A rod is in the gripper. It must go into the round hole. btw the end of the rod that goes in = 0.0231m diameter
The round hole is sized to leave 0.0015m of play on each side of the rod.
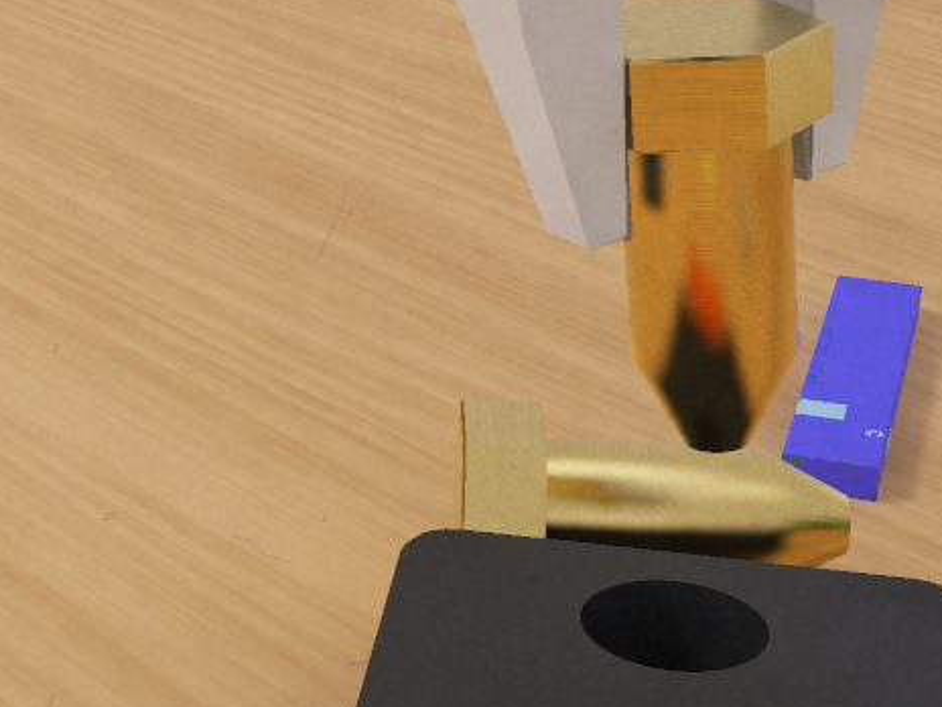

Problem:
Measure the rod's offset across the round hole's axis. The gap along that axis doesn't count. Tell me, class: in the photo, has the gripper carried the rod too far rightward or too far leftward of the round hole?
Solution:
It has carried it too far rightward.
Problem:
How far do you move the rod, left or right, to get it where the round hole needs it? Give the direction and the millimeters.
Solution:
3.8 mm left
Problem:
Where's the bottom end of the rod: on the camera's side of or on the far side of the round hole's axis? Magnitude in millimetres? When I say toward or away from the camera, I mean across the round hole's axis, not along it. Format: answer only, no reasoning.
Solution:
Far side, 11.7 mm
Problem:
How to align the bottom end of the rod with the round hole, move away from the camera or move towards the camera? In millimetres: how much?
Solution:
Towards, 11.7 mm
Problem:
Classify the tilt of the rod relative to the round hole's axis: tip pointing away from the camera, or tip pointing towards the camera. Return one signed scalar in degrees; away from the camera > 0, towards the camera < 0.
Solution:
0
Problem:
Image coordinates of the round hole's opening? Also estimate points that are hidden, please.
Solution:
(674, 624)
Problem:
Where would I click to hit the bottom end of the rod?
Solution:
(717, 439)
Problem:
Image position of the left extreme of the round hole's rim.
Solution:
(580, 613)
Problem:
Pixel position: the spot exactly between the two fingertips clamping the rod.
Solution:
(700, 203)
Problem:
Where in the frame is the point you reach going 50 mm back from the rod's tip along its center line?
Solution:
(702, 100)
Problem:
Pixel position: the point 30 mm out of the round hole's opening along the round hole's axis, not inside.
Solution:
(690, 429)
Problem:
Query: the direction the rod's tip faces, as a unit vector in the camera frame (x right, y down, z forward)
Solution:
[0.11, 0.95, 0.30]
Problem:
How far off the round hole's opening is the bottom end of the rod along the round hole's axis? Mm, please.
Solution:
23.6 mm
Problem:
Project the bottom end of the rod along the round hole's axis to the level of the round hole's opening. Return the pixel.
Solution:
(704, 588)
